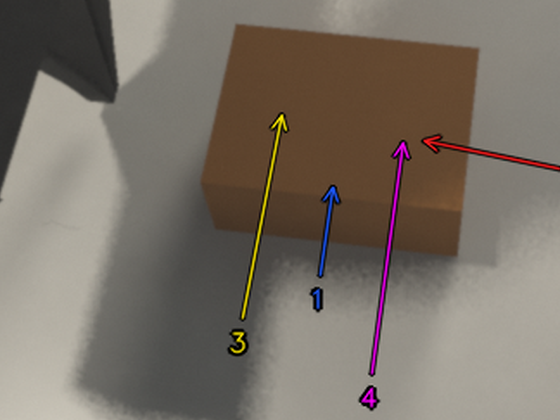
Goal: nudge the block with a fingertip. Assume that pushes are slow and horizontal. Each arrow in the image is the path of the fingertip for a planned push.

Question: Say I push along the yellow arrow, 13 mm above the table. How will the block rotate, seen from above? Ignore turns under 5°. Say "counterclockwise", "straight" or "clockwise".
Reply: clockwise
